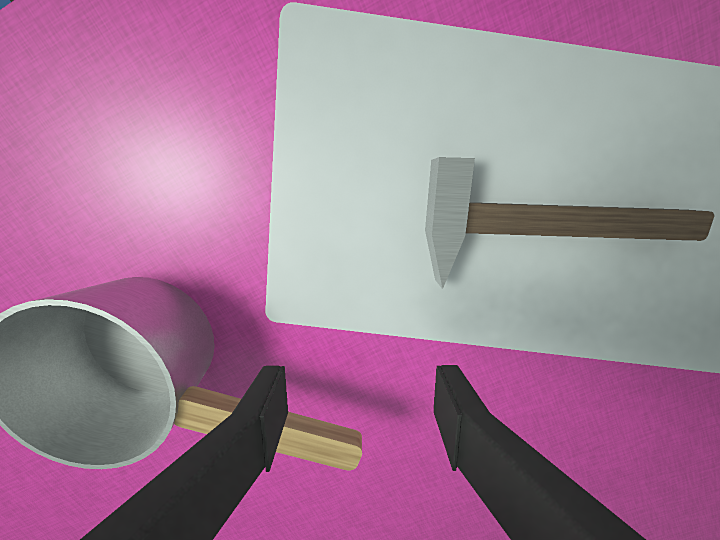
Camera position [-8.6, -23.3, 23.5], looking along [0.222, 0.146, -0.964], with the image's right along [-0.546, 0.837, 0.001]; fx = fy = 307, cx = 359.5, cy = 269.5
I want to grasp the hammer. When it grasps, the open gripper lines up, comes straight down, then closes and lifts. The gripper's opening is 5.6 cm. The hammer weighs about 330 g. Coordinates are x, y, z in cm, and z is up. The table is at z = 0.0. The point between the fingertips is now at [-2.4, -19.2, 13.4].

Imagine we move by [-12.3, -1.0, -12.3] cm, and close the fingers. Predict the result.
The fingers miss it, and close on air.
